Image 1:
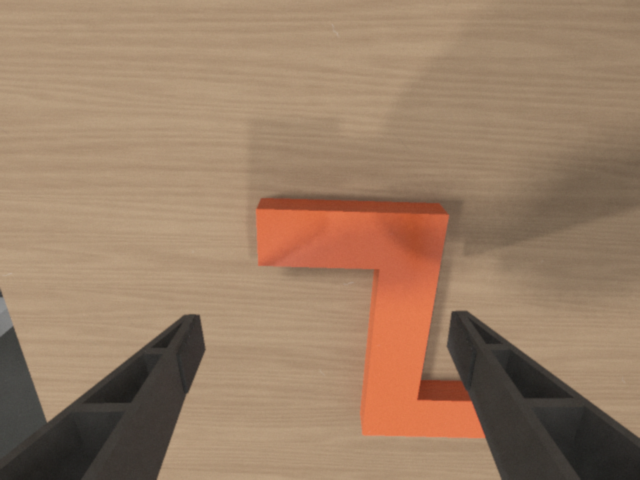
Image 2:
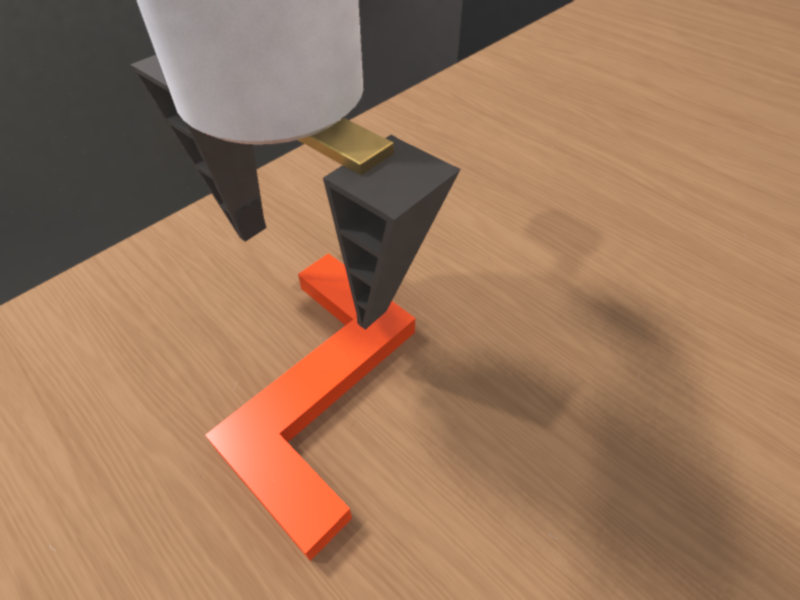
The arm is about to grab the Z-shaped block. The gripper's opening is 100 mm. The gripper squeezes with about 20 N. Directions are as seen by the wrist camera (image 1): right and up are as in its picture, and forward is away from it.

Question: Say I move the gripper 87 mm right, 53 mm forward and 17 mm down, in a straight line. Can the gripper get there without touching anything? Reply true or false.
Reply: false

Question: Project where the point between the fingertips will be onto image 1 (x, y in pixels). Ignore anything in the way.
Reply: (484, 339)

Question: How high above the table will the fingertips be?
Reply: 8 mm
